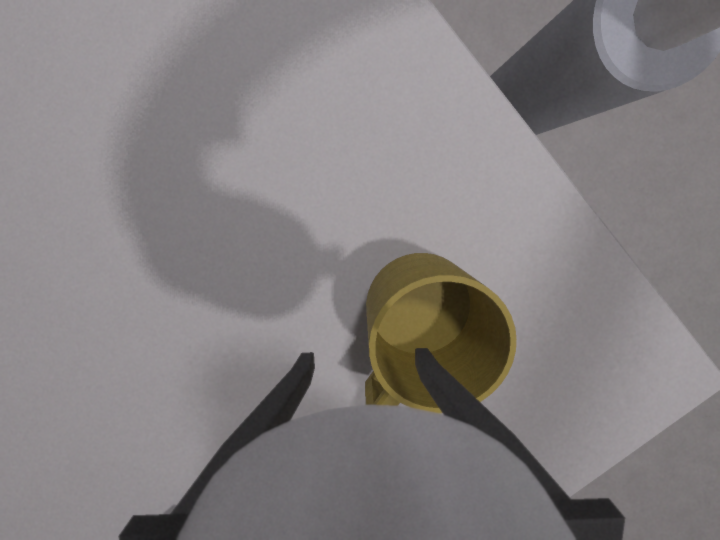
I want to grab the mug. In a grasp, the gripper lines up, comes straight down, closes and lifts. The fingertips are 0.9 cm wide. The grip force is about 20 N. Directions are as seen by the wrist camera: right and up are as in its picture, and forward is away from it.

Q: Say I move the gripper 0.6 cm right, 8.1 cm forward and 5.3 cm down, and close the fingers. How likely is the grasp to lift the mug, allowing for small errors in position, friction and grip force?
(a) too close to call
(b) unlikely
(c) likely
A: b
